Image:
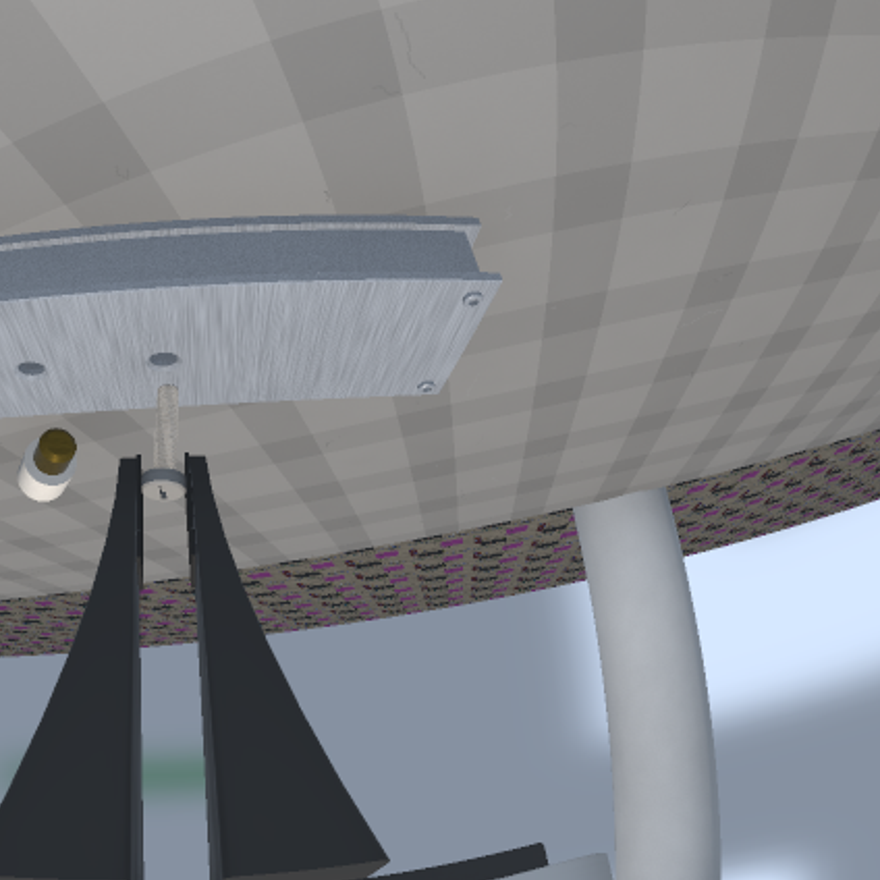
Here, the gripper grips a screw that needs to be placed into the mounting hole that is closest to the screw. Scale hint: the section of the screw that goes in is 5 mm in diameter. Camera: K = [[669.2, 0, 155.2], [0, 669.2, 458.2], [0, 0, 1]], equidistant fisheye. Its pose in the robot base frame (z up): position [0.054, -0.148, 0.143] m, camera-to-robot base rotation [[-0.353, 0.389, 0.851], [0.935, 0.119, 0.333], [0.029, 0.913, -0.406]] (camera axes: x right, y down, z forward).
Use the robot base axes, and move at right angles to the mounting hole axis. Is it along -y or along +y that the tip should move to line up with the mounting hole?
-y

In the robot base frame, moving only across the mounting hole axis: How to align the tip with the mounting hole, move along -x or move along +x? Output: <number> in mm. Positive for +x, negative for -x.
-5.0

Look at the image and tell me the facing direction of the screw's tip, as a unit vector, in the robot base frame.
[0.04, 0.10, -0.99]

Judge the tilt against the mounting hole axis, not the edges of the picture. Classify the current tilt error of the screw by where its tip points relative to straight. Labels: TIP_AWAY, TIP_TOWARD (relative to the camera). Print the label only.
TIP_AWAY

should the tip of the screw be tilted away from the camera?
no

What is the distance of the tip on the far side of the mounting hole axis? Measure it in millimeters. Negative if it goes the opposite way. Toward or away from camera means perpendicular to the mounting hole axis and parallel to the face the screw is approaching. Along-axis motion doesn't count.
5.7

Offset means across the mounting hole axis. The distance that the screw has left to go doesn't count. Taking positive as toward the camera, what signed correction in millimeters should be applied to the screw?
+5.7 mm

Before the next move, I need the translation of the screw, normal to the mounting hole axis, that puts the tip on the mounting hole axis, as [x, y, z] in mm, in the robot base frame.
[-5.0, -2.9, 0.0]

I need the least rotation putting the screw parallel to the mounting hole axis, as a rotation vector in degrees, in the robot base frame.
[-6, 2, 0]

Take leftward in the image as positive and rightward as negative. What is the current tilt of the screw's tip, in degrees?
-4.4°

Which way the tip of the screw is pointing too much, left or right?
It points too much to the right.

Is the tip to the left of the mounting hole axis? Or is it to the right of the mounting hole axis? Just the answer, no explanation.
Right

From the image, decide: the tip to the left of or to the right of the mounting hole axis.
Right
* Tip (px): (168, 389)
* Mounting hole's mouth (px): (163, 362)
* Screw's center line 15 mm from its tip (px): (165, 447)
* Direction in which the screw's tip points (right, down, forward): [0.05, -0.88, 0.47]
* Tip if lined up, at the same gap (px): (164, 377)
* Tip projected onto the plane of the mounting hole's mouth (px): (167, 375)
